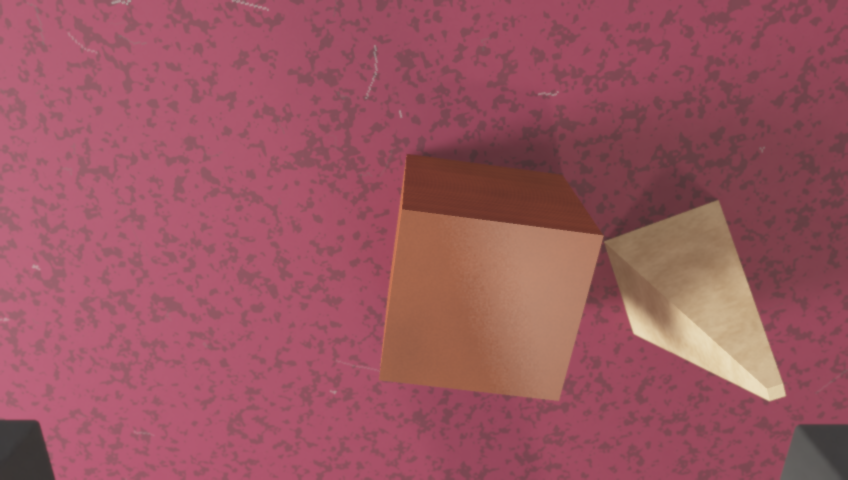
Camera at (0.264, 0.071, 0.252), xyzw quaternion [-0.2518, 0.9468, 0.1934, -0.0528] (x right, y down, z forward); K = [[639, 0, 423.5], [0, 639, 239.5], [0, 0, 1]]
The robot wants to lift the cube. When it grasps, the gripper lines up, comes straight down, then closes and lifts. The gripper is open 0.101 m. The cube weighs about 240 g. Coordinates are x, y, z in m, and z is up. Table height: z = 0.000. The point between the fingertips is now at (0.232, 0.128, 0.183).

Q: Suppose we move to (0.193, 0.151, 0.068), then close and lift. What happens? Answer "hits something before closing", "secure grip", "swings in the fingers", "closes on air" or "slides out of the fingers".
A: closes on air

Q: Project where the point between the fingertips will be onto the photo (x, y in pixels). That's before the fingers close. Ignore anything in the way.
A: (487, 314)
